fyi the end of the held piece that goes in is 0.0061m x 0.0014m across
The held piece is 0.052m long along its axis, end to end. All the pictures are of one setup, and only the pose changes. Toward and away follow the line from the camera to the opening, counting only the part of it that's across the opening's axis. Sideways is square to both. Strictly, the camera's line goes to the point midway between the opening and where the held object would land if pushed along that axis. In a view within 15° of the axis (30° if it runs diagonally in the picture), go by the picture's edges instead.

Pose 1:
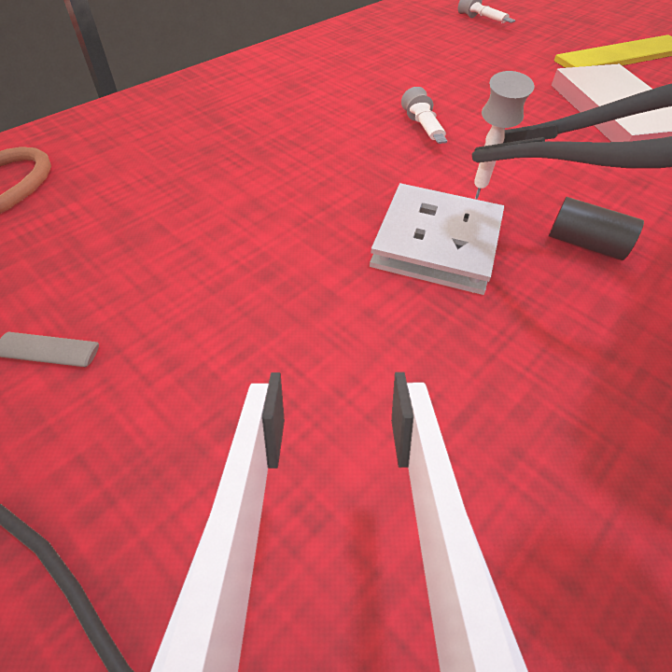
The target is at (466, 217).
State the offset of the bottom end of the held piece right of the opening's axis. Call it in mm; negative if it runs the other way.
2.0
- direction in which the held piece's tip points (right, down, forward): [0.01, 0.52, 0.86]

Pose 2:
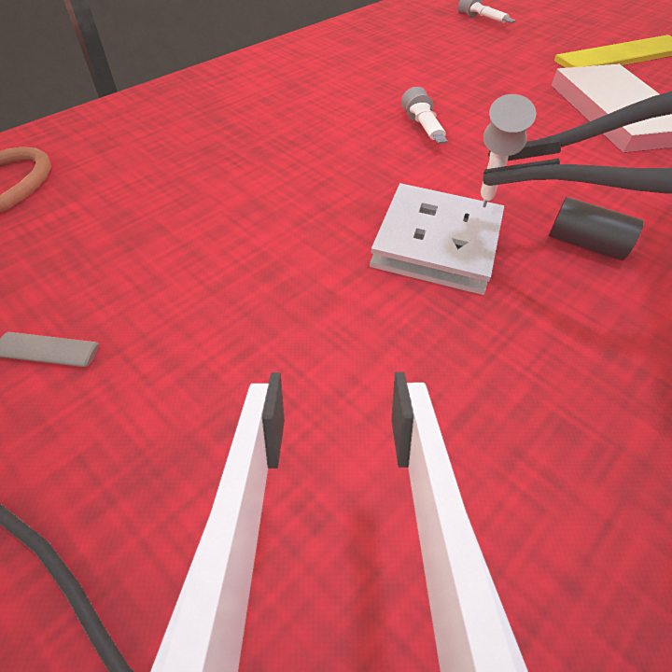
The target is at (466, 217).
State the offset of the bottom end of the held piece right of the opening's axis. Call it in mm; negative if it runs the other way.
6.0
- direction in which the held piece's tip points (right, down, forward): [0.09, 0.34, 0.93]

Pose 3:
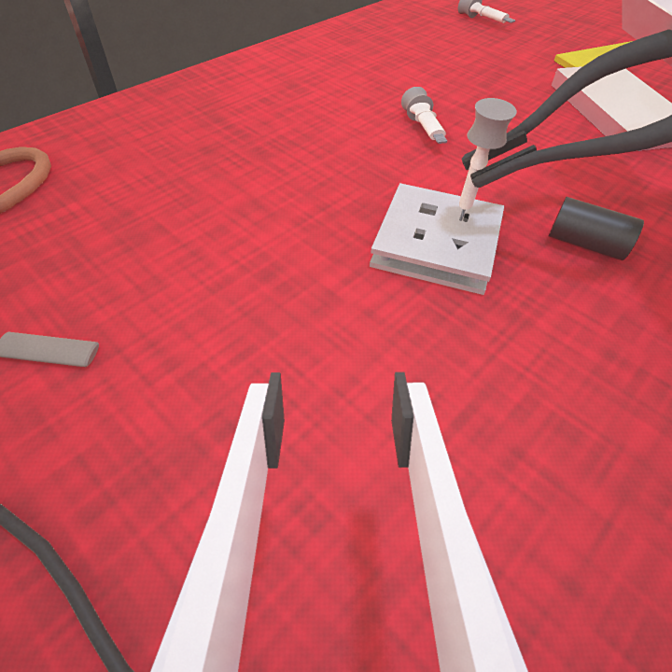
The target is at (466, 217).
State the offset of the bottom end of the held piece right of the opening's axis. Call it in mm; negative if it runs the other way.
-2.0
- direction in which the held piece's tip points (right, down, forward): [-0.05, 0.61, 0.79]

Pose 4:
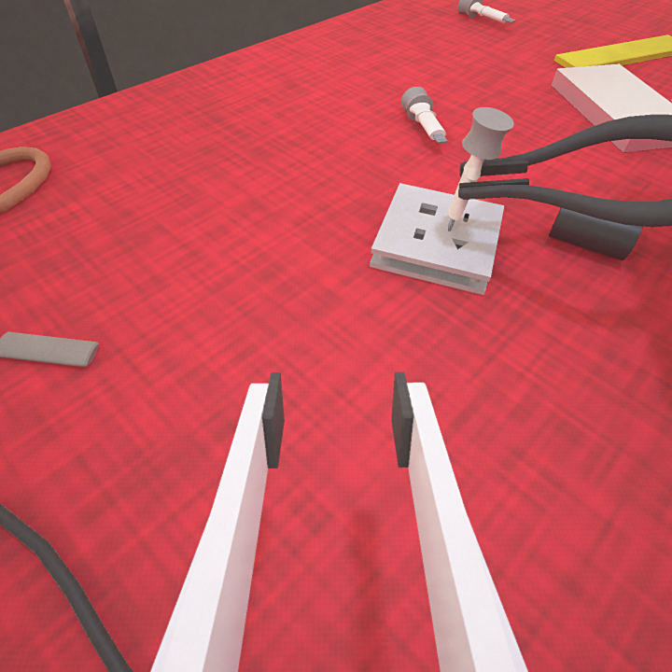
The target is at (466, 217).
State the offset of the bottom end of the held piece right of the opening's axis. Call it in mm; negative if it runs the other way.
-6.2
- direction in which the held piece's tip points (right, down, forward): [-0.14, 0.61, 0.78]

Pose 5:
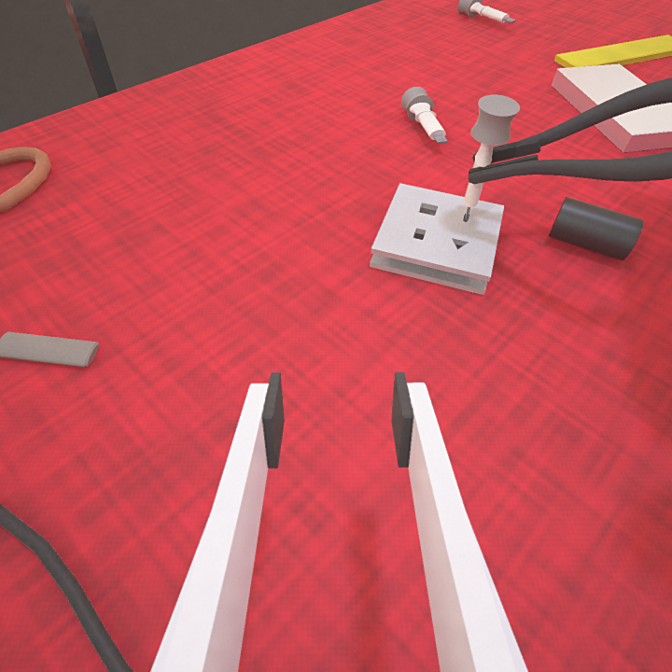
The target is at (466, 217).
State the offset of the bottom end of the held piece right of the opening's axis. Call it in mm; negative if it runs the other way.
0.0
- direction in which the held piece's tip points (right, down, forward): [-0.03, 0.62, 0.79]

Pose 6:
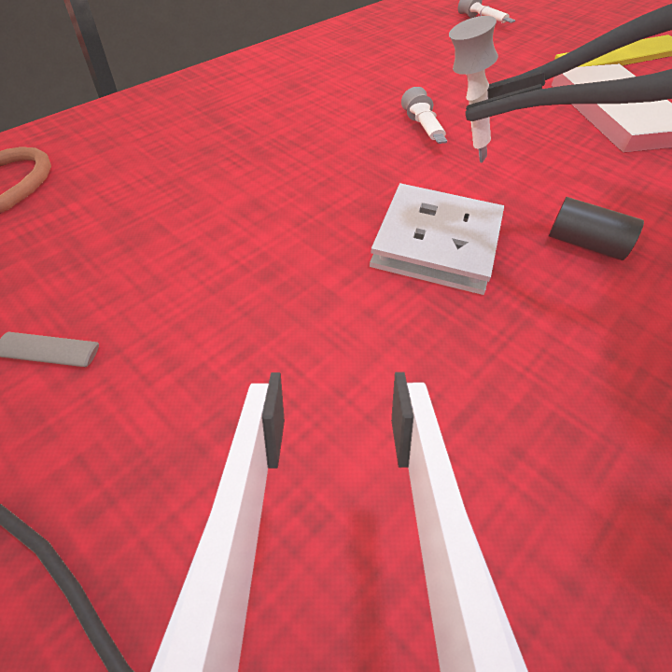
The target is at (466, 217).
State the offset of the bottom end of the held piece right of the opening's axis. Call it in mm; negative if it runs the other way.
0.2
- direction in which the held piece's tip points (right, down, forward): [0.30, 0.61, 0.73]

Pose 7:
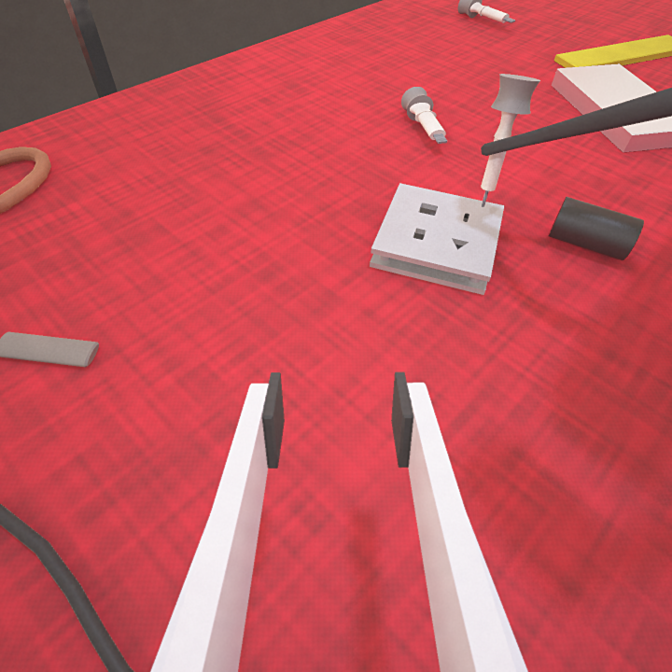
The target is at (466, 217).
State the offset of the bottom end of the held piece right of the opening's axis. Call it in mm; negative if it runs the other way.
5.7
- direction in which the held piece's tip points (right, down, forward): [-0.11, 0.81, 0.58]
